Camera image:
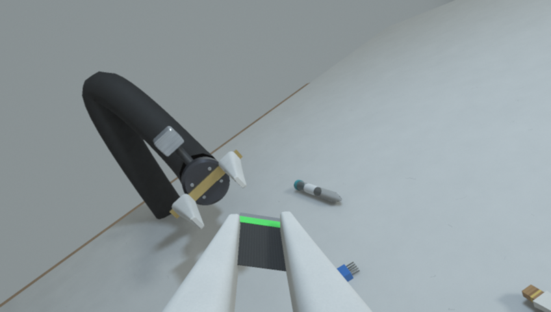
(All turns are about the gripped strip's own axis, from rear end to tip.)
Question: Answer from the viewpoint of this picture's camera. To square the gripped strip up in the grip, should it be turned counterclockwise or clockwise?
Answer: counterclockwise
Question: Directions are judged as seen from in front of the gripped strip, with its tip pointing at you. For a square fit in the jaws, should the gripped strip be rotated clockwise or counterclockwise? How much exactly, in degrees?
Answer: 12.1 degrees clockwise
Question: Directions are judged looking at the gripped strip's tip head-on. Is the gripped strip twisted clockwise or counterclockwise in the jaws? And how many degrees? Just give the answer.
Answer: 12.1 degrees counterclockwise
